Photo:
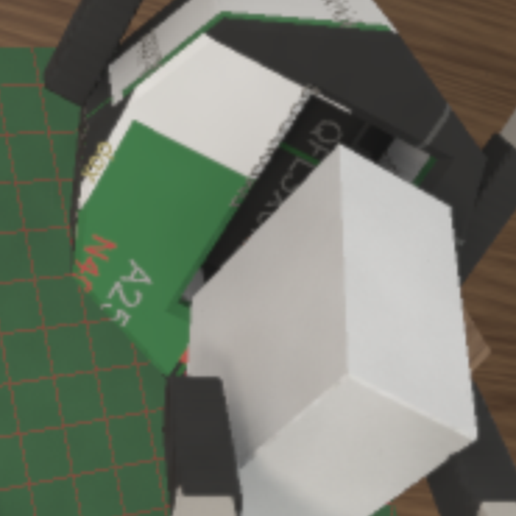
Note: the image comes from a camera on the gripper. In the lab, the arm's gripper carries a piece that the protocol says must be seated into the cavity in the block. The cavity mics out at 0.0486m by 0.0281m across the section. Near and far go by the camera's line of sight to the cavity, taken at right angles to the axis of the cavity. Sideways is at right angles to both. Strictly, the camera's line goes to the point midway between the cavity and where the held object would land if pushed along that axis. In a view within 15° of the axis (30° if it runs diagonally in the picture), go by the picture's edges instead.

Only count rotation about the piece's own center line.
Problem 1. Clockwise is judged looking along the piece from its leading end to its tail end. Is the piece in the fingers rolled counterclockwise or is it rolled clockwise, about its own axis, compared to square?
counterclockwise

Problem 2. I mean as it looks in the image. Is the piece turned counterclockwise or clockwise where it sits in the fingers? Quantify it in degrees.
clockwise, 29°

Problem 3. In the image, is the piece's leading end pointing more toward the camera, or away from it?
away

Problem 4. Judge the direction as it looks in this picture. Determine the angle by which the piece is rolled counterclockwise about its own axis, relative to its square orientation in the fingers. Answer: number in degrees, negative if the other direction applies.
-29
